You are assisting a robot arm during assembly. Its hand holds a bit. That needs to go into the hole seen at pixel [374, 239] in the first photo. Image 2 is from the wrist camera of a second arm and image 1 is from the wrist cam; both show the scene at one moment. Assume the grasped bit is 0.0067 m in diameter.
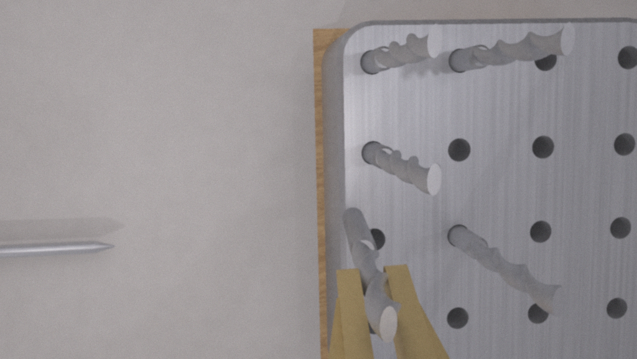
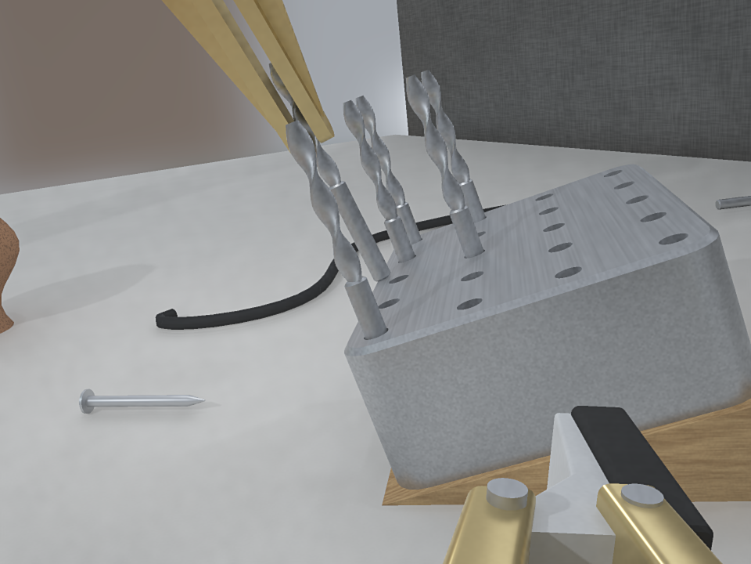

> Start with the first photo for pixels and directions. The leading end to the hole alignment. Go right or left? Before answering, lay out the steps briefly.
Leading end at [352, 217], hole at [374, 239]
Gap along the axis ≈ 0.4 mm
Pushed straight in, it lands at [352, 217]
Its miss has a component of 21.6 px left
Scale that way ≈ 3.14 px/mm
Offset = 21.6 / 3.14 = 6.9 mm
Answer: right
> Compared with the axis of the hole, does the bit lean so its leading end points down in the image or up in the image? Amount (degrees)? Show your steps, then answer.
Leading end at [352, 217]
50 mm back along its center line: [369, 266]
If it were straight, that would be at [389, 260]
The difference has a component of 4.9 px down in the image
At about 4.29 px/mm, that's 4.9 / 4.29 = 1.1 mm
Its back end leans asin(1.1 / 50) = 1° that way, so its leading end points up in the image
Answer: 1° up
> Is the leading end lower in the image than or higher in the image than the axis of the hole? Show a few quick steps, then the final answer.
Leading end at [352, 217], hole at [374, 239]
Gap along the axis ≈ 0.4 mm
Pushed straight in, it lands at [352, 217]
Its miss has a component of 23.1 px up in the image
Scale that way ≈ 3.12 px/mm
Offset = 23.1 / 3.12 = 7.4 mm
Answer: higher
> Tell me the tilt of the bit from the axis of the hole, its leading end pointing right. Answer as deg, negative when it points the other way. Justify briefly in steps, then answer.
Leading end at [352, 217]
50 mm back along its center line: [369, 266]
If it were straight, that would be at [389, 260]
The difference has a component of 20.1 px left
At about 4.34 px/mm, that's 20.1 / 4.34 = 4.6 mm
Its back end leans asin(4.6 / 50) = 5° that way, so its leading end points right
Answer: 5
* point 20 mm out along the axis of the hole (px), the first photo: [388, 256]
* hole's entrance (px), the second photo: [398, 279]
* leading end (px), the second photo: [383, 278]
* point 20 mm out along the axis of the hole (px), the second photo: [378, 225]
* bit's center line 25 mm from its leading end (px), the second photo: [351, 215]
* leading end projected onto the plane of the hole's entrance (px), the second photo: [383, 279]
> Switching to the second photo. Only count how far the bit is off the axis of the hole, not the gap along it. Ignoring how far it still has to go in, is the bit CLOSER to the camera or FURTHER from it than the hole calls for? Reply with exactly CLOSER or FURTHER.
FURTHER
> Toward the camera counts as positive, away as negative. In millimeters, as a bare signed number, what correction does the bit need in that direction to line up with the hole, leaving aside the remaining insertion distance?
8.9
